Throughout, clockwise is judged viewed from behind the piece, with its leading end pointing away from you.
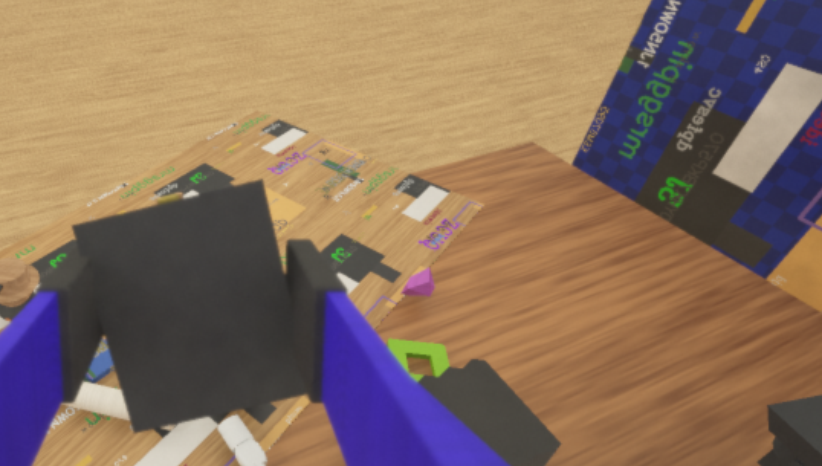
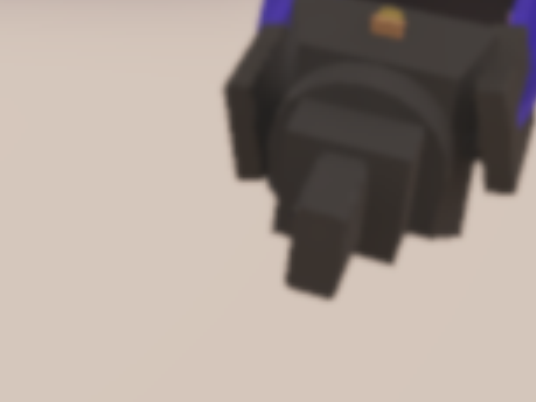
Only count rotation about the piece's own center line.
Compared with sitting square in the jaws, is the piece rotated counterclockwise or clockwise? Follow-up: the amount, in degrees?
Counterclockwise, 14°
